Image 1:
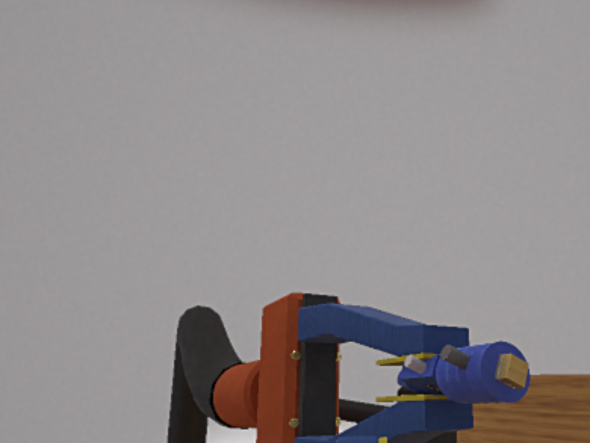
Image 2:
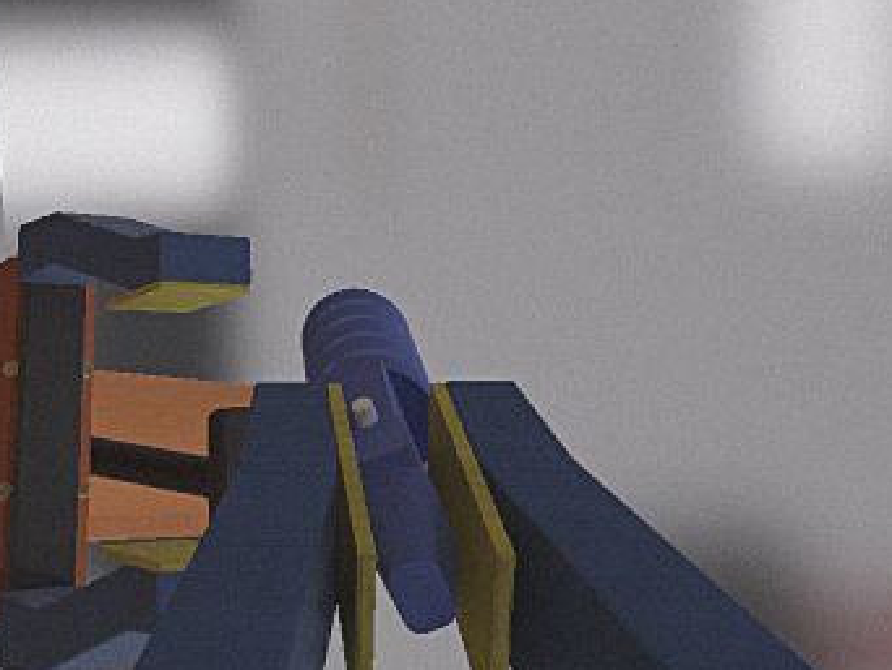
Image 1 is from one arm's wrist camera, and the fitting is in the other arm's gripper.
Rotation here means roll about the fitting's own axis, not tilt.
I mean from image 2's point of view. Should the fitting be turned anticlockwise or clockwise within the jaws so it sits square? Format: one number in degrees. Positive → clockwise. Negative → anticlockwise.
21

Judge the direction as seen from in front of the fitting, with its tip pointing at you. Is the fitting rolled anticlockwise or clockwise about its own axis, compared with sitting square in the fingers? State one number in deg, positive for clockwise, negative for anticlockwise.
21

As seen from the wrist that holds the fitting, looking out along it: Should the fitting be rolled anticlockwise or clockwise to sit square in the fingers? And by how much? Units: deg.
clockwise, 21 deg

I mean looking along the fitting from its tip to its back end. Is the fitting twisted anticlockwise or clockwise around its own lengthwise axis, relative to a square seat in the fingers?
clockwise

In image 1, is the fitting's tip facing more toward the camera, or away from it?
toward
